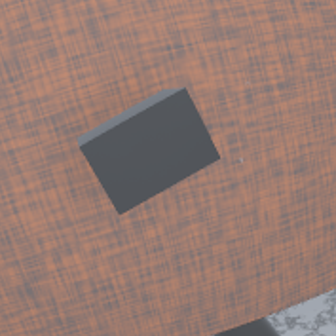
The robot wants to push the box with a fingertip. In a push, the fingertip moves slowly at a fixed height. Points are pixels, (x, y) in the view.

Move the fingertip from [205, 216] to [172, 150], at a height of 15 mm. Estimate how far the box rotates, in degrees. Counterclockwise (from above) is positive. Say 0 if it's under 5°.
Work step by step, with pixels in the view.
In the view, it goes mostly up.
The center of mass is at [143, 146].
The push's line passes right of the center of mass.
Pushing up, right of the center of mass, turns it counterclockwise.
Answer: 23
